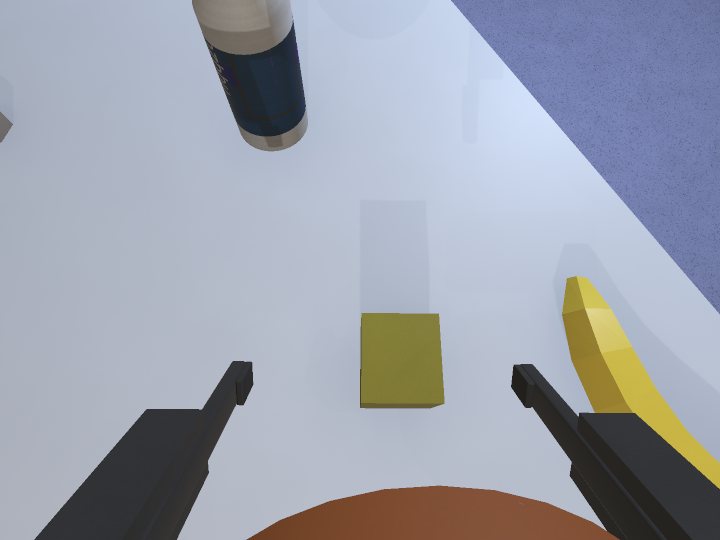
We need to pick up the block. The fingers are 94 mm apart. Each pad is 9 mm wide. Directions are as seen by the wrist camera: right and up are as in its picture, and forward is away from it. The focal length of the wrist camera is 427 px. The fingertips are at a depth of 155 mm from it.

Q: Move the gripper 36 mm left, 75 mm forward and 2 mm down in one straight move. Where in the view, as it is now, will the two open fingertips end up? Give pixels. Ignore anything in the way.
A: (221, 342) and (395, 344)

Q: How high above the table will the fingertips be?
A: 4 mm

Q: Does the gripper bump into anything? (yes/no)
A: yes
